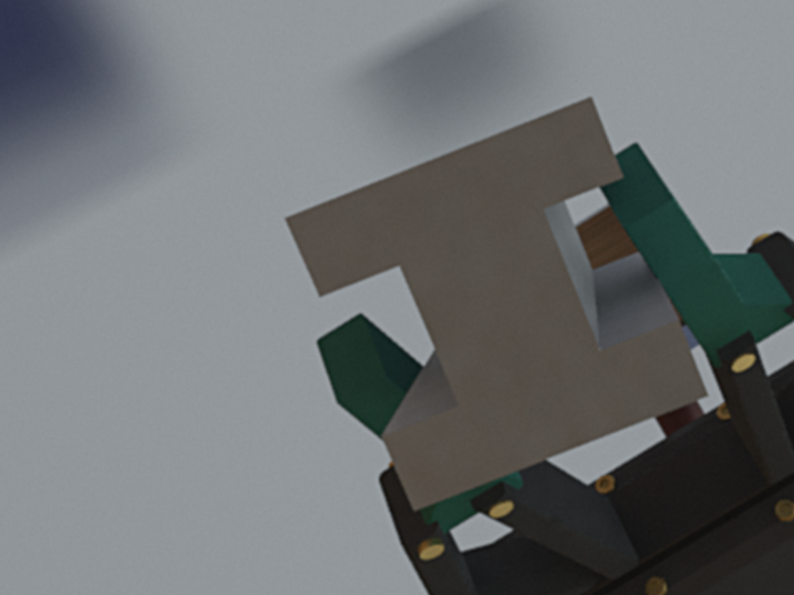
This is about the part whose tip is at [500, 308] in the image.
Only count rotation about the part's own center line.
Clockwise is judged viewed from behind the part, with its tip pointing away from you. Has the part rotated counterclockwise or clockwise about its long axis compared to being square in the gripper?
counterclockwise
